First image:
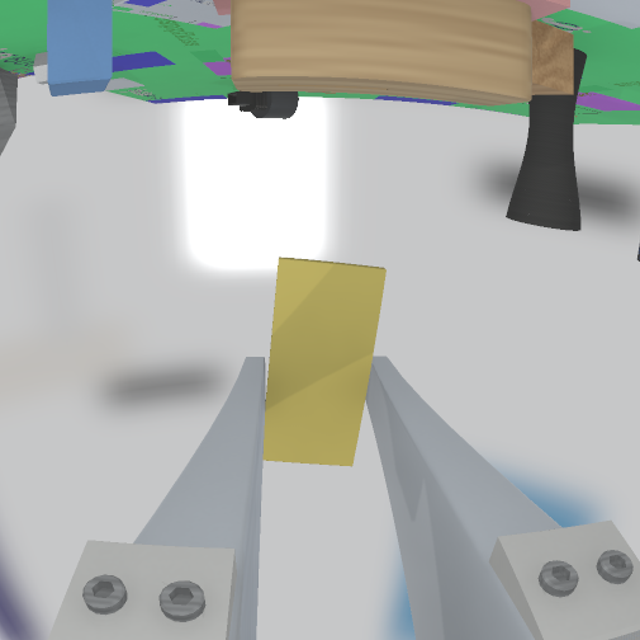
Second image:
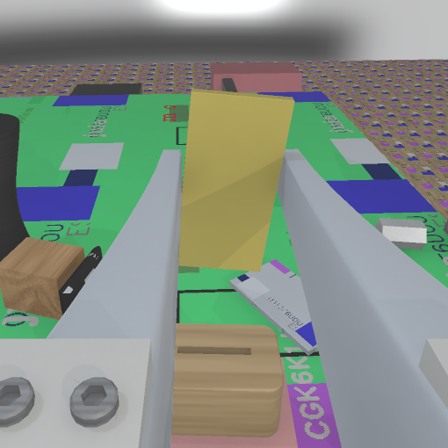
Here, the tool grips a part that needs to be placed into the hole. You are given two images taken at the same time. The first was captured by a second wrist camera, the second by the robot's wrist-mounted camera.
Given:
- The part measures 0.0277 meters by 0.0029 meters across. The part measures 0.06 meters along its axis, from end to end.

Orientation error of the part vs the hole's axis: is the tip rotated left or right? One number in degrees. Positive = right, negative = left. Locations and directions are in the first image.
5

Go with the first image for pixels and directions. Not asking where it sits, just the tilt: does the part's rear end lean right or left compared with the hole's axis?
Left

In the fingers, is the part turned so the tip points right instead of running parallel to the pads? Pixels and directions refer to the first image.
Yes

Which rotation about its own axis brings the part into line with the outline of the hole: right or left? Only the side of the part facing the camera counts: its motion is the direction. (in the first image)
Right

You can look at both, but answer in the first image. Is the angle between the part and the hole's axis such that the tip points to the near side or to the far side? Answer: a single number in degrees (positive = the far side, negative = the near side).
3

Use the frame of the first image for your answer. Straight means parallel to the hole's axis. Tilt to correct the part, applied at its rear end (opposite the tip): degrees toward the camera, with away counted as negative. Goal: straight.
-3°

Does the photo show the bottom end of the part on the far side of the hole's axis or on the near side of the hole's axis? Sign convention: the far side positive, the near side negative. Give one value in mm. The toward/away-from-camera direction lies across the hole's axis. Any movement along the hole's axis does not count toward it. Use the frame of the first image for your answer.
-7

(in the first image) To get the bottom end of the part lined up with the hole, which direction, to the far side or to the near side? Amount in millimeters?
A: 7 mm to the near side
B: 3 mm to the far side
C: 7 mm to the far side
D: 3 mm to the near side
C

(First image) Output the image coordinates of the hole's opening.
(333, 86)

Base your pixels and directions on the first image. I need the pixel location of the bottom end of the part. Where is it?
(332, 262)

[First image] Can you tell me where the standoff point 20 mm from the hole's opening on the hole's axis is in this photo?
(333, 162)

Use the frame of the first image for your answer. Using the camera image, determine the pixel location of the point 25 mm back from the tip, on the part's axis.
(321, 353)

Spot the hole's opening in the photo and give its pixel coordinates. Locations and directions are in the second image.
(214, 350)

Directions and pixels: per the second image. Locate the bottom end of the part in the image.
(217, 266)

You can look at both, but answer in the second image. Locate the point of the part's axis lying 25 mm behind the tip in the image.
(227, 202)

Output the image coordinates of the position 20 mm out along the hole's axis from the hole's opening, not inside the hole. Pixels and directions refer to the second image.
(214, 310)

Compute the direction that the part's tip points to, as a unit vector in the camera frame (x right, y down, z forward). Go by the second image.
[-0.09, 0.88, 0.47]

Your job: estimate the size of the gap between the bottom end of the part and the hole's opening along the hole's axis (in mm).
45

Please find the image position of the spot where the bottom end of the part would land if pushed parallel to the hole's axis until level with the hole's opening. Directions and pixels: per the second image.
(215, 364)

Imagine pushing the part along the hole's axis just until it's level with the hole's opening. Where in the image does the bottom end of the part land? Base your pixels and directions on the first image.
(335, 83)

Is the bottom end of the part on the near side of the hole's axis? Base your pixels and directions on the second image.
Yes

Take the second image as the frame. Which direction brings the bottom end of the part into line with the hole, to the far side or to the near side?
Far side

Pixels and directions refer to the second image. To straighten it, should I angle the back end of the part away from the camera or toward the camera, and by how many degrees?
Away from the camera, 2 degrees
